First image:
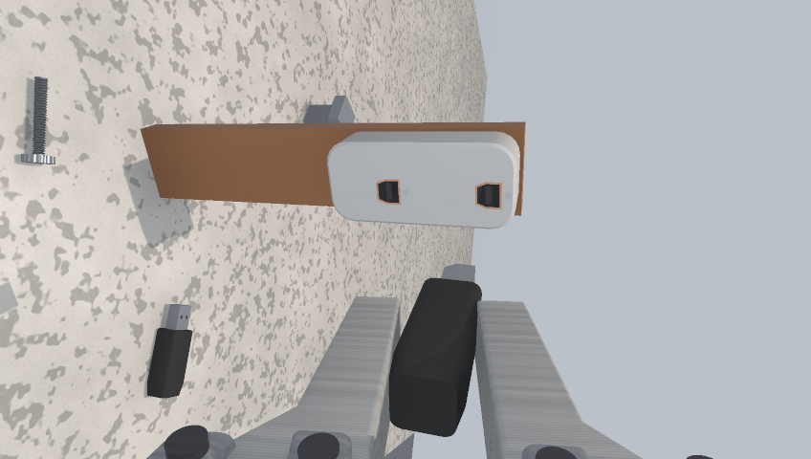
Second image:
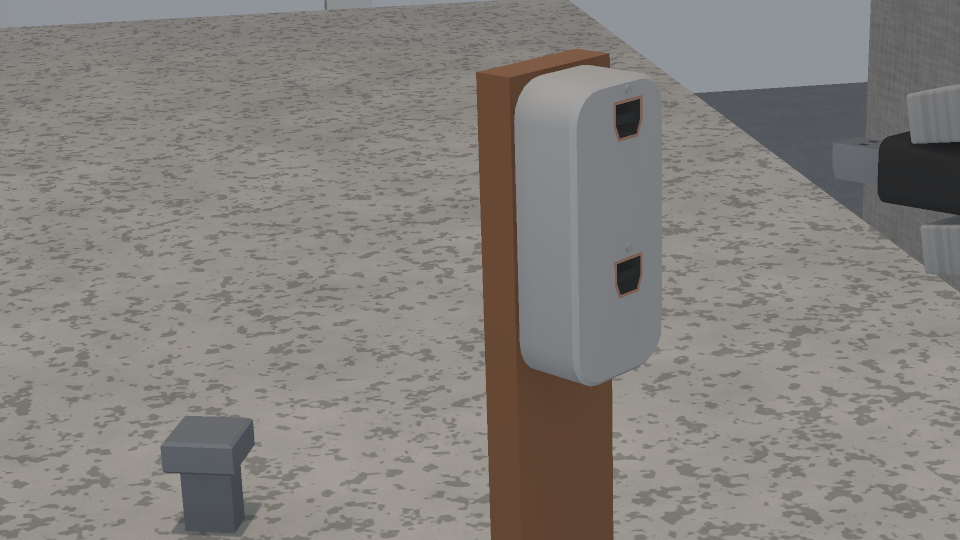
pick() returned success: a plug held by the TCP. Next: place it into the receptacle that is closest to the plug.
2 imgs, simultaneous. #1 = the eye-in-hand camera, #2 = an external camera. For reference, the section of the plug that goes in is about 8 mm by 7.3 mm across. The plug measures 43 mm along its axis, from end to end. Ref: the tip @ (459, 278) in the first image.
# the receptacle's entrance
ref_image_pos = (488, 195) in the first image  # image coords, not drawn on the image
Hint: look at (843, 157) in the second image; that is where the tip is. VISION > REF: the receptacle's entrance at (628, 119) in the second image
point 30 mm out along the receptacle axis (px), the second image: (741, 138)
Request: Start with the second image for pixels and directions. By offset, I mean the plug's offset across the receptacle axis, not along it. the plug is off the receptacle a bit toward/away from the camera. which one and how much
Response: away, 1 mm
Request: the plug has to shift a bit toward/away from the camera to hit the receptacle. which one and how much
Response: toward, 1 mm
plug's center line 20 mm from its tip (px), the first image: (445, 324)
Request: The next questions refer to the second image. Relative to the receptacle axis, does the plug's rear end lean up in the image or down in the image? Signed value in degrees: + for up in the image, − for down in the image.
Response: 1
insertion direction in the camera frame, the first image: [0.28, -0.40, 0.87]
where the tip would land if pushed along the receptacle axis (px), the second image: (631, 121)
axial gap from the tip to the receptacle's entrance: 54 mm
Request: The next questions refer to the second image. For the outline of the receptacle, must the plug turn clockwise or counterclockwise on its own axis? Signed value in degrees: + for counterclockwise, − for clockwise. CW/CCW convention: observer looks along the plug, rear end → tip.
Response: 2
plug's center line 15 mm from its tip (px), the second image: (909, 167)
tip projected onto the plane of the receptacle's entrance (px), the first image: (486, 198)
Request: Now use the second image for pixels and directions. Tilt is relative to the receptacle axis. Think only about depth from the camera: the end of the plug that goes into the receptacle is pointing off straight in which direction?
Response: Away from the camera
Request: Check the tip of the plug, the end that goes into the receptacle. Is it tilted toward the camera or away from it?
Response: Away from it
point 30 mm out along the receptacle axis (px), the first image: (476, 233)
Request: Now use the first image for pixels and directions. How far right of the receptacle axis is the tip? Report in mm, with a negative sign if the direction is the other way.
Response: 0
